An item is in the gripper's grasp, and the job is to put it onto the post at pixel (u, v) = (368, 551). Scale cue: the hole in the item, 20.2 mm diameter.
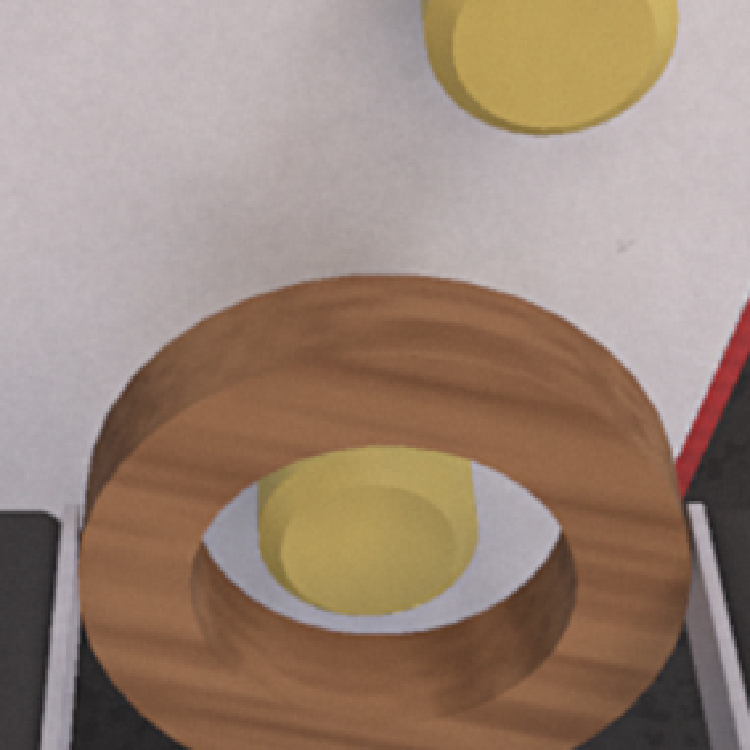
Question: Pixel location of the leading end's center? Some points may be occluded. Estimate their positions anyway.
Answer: (380, 502)

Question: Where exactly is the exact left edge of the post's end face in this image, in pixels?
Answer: (281, 556)

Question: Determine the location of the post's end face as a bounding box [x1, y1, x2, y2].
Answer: [281, 485, 456, 615]

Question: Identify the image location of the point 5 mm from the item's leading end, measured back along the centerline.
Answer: (382, 567)

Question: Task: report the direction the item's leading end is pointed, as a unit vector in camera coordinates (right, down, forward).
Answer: [0.02, -0.59, 0.80]

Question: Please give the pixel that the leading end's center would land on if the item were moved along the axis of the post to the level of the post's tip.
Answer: (370, 356)

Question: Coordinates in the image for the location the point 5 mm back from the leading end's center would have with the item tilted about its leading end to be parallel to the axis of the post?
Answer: (384, 565)

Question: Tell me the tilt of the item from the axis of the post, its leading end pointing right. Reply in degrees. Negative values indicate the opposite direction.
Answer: 1.2

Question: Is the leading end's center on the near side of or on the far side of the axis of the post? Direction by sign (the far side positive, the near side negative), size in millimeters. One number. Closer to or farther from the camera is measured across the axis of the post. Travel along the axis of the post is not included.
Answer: -15.3

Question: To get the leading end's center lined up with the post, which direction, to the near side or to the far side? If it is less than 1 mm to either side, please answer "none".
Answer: far side

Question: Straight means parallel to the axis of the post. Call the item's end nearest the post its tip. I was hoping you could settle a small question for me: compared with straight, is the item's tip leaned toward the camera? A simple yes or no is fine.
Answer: Yes

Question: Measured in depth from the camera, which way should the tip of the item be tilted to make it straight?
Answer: Away from the camera
